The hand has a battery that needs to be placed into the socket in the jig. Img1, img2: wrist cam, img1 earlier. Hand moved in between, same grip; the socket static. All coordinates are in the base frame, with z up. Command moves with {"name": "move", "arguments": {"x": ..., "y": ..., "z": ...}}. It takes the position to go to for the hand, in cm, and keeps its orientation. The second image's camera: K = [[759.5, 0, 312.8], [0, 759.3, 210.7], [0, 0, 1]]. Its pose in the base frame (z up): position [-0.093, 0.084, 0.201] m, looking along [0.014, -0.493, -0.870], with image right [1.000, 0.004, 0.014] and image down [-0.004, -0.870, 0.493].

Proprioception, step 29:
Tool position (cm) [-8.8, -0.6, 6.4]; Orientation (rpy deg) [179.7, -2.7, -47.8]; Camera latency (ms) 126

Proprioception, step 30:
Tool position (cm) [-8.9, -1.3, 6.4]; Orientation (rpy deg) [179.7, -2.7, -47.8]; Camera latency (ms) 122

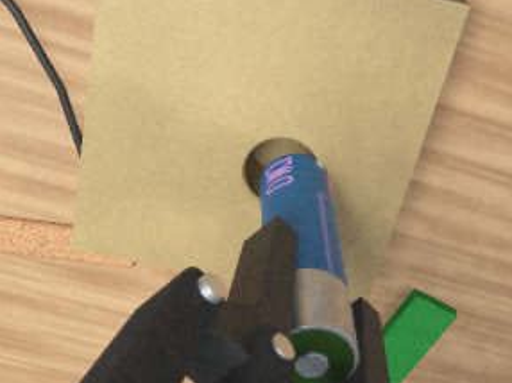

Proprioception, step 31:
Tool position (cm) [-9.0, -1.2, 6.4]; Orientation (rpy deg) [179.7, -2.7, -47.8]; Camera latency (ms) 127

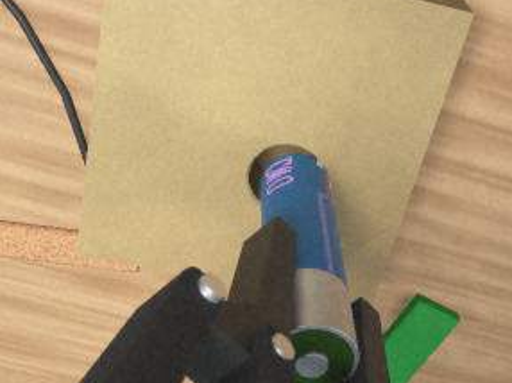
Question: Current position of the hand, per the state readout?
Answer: [-9.0, -1.2, 6.4]

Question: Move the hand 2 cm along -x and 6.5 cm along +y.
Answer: {"name": "move", "arguments": {"x": -11.0, "y": 5.3, "z": 6.4}}

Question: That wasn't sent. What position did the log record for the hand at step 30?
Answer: [-8.9, -1.3, 6.4]
